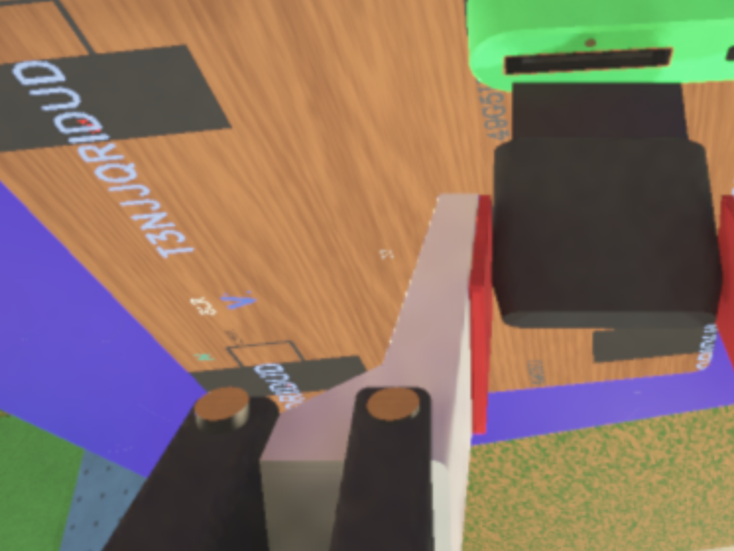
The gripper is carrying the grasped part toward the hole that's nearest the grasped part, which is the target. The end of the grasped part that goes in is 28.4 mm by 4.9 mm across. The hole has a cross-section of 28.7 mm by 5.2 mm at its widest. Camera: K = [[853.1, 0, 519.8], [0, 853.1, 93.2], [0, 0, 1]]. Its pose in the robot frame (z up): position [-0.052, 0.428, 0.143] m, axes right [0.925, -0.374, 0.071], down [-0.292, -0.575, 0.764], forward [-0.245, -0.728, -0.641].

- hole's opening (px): (588, 61)
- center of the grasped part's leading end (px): (595, 89)
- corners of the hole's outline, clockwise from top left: (505, 56), (672, 47), (668, 65), (505, 74)
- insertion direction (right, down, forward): [-0.07, -0.82, 0.57]
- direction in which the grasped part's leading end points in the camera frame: [0.00, -0.82, 0.57]
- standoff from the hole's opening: 5.4 mm
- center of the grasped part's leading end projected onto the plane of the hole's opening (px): (592, 63)
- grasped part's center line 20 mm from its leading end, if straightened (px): (611, 193)
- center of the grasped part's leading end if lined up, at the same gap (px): (591, 86)

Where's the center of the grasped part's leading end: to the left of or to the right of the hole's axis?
right

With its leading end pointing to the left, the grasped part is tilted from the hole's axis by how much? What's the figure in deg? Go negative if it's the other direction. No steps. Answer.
-4.2

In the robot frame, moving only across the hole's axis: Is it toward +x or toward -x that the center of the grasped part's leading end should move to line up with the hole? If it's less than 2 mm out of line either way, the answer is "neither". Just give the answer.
neither

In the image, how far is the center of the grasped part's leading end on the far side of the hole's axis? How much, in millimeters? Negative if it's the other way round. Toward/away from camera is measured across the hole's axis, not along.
0.9

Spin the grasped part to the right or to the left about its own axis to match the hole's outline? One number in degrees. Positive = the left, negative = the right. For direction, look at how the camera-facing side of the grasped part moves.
-0.6

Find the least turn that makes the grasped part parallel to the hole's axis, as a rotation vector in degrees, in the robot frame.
[2, 4, 0]

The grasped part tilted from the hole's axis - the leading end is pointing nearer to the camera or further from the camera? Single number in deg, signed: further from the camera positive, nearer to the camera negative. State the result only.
0.7

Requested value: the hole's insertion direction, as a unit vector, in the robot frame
[0.04, 0.09, -1.00]
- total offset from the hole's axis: 1.1 mm
